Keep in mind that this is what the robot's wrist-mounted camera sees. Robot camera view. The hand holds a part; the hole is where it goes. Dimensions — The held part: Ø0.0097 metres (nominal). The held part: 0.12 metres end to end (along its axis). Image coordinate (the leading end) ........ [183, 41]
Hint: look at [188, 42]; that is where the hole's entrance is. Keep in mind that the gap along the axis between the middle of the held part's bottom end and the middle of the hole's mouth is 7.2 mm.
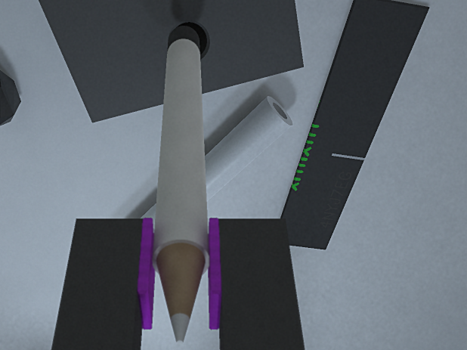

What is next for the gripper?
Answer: Move the part 2 mm to the right and 3 mm further from the camera. Then guide it straight in.

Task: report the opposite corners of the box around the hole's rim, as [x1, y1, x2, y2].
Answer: [170, 23, 206, 60]

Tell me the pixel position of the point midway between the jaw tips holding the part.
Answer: [181, 238]

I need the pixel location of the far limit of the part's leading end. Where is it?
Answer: [183, 53]

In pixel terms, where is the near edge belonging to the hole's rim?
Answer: [189, 23]

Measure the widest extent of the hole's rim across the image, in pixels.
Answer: 37 px

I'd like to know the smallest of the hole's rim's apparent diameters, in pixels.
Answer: 36 px

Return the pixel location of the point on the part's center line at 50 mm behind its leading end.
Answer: [182, 116]

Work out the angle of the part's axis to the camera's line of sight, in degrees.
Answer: 19°

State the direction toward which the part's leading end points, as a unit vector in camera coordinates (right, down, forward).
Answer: [-0.01, -0.68, 0.73]

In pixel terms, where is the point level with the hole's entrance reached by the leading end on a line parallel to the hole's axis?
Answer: [184, 32]
